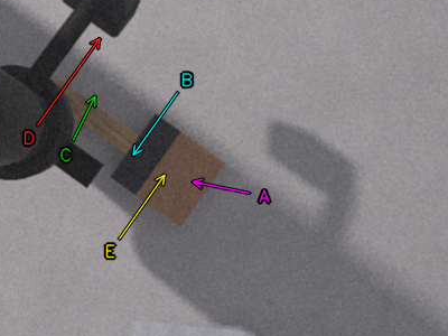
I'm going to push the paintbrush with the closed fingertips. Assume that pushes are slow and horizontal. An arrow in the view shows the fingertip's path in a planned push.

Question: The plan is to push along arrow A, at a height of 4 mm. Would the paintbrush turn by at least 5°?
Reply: No.
